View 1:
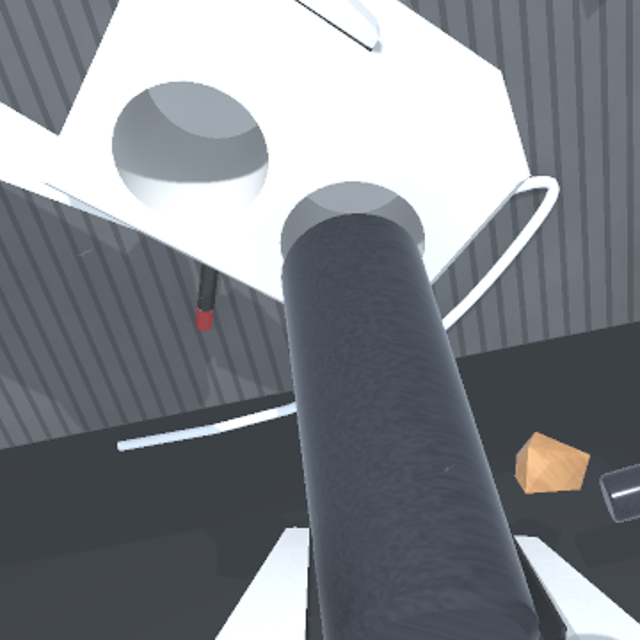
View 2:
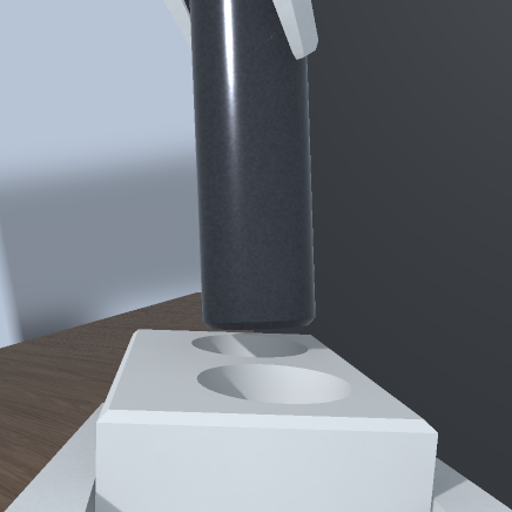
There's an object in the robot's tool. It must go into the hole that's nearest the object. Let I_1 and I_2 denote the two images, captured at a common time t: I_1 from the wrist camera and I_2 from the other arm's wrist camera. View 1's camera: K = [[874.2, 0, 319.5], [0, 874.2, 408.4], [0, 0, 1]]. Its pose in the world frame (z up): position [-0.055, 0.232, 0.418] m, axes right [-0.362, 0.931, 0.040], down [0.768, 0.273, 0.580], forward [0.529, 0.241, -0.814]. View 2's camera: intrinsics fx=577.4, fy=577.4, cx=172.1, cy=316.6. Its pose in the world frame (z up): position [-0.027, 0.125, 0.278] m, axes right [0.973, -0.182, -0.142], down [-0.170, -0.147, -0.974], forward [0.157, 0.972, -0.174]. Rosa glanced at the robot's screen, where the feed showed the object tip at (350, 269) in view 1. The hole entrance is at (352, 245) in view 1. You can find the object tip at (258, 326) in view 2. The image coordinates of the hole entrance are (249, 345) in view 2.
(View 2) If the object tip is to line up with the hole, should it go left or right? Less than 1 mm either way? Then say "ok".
Left

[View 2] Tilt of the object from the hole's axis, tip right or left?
Right

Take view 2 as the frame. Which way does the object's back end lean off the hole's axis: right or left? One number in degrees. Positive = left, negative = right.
5

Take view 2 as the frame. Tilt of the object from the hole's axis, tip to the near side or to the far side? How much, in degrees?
5 deg to the near side

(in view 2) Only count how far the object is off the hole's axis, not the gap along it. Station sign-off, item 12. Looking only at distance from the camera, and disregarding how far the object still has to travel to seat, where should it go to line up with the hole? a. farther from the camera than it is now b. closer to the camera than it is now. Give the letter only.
b
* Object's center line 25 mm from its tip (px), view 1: (366, 342)
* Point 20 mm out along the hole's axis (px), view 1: (352, 301)
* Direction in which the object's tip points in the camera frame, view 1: [-0.10, -0.70, 0.71]
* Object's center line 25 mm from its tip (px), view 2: (255, 236)
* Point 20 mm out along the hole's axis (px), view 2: (252, 273)
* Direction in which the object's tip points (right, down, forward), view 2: [0.04, 1.00, 0.04]
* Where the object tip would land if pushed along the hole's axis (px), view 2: (257, 344)
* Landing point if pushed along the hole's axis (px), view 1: (350, 256)

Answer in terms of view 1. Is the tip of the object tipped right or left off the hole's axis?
Left

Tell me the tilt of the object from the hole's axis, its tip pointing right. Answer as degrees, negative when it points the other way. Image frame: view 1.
-7
